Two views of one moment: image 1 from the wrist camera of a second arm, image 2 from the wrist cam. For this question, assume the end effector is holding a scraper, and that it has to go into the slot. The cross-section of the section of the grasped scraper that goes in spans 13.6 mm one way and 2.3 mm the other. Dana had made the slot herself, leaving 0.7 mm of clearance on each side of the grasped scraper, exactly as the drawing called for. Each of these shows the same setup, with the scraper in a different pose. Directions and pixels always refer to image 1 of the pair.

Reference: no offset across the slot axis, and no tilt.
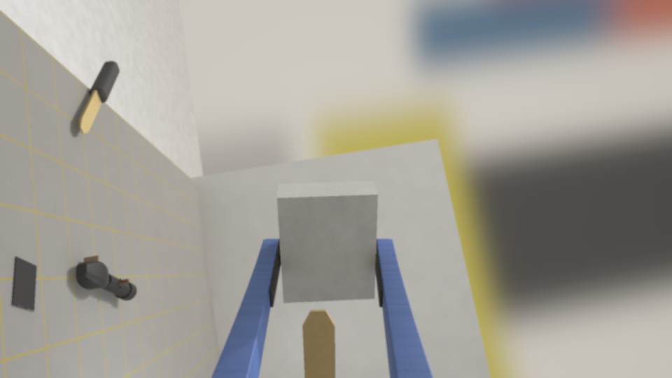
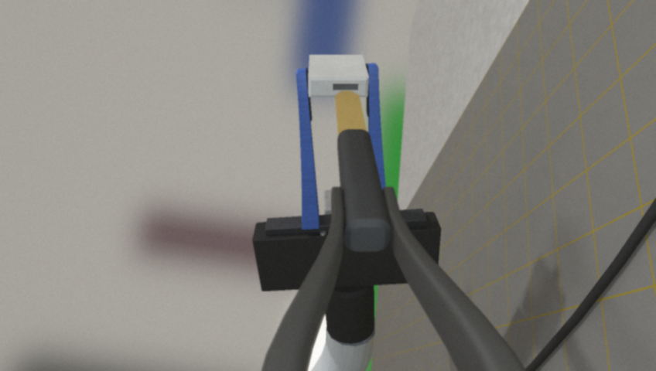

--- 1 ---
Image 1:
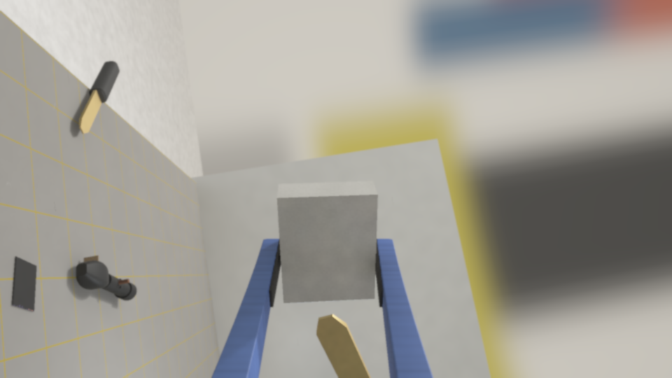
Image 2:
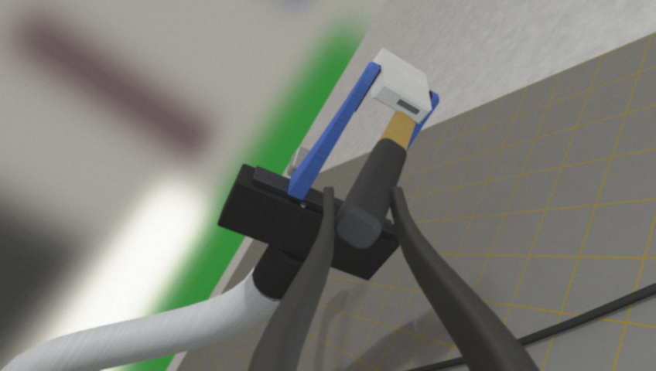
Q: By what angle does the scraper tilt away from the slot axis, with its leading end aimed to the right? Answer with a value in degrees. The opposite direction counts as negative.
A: -18
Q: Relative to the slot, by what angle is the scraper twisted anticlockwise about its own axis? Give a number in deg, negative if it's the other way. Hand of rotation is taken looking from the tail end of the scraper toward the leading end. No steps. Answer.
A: 4
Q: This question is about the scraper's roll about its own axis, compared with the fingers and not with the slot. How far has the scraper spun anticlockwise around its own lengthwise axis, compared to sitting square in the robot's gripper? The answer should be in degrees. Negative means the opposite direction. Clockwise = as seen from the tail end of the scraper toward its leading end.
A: -29
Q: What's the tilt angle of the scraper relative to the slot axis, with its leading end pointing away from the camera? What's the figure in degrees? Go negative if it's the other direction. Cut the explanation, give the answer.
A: -8
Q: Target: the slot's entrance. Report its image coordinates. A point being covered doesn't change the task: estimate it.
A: (317, 294)
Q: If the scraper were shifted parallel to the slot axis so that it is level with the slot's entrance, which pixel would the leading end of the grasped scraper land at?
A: (325, 292)

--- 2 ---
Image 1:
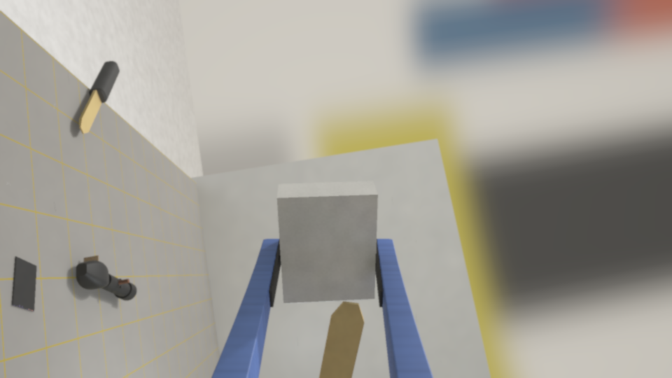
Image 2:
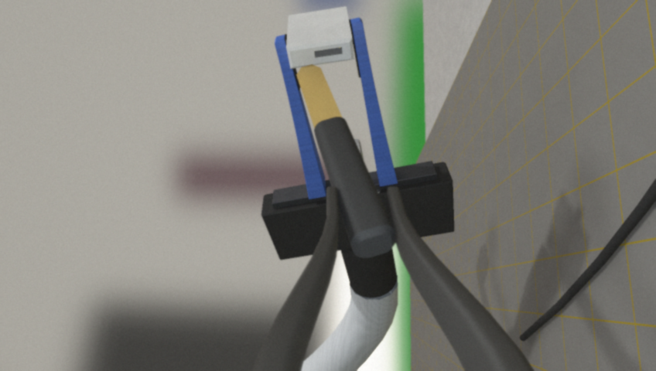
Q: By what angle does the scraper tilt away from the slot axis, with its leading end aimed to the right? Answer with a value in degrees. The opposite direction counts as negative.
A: 10
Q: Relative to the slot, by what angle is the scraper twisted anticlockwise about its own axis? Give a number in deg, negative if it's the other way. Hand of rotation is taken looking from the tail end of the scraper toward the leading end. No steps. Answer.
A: 3
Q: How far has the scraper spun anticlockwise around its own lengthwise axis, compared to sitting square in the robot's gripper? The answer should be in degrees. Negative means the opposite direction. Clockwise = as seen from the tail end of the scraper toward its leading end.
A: 12
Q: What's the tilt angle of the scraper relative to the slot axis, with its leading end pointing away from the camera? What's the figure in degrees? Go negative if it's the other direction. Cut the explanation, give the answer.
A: 1
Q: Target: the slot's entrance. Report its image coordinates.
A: (317, 294)
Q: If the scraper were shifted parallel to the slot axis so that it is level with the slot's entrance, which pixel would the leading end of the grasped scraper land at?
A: (351, 301)
